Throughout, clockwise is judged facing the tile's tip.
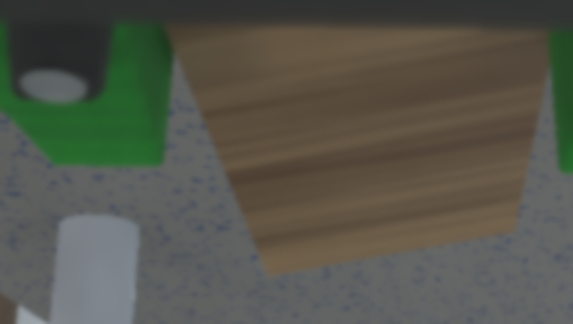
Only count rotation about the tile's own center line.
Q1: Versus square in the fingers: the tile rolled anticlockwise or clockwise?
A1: clockwise
